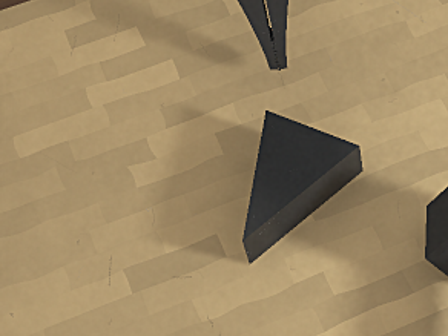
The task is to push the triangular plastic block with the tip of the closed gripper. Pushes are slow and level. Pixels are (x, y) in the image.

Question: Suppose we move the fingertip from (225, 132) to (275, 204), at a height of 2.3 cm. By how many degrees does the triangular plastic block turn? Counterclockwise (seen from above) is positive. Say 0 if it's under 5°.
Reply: 25
